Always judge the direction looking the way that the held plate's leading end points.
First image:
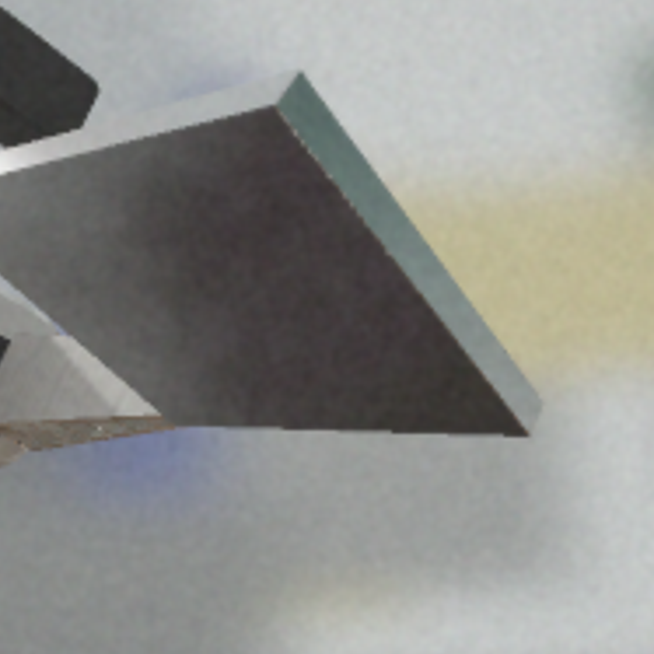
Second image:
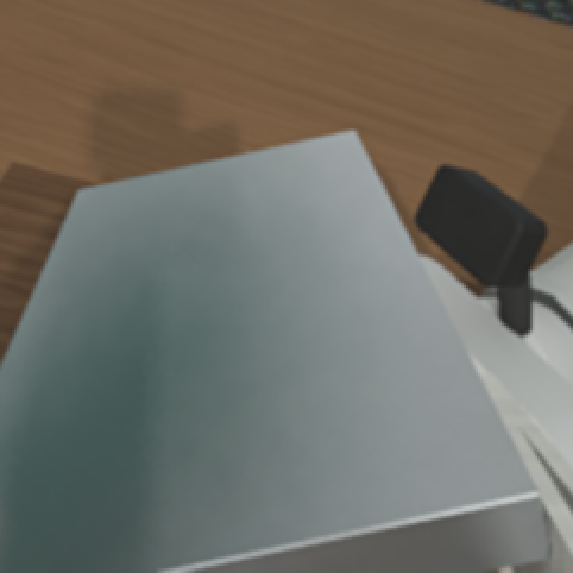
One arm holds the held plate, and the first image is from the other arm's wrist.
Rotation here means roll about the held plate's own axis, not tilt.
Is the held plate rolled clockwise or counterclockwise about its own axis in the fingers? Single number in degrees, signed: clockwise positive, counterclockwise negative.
-12.5

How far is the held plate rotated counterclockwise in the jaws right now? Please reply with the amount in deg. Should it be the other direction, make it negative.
+12.5

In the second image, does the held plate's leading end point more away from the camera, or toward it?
away
